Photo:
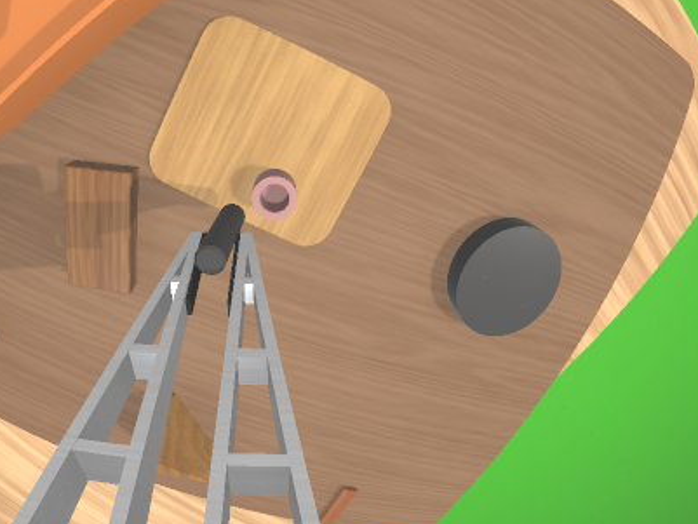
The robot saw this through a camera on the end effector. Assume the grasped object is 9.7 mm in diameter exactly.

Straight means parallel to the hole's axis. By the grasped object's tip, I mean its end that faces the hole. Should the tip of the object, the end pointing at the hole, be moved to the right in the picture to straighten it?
No
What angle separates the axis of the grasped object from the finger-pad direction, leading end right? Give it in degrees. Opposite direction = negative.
4
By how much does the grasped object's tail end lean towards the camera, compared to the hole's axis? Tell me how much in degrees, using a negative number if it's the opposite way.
-1
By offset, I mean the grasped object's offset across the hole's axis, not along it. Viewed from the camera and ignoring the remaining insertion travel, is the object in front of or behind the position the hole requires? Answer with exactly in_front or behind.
behind
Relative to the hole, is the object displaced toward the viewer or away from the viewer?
Away from the viewer
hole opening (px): (274, 198)
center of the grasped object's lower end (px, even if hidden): (232, 215)
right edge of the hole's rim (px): (288, 200)
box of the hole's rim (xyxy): [260, 184, 289, 212]
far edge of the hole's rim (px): (272, 212)
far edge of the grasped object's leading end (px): (231, 224)
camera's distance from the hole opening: 18.0 cm
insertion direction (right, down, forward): [0.01, -0.22, 0.98]
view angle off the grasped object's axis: 20°
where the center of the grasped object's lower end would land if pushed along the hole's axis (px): (233, 213)
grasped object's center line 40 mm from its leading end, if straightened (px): (221, 256)
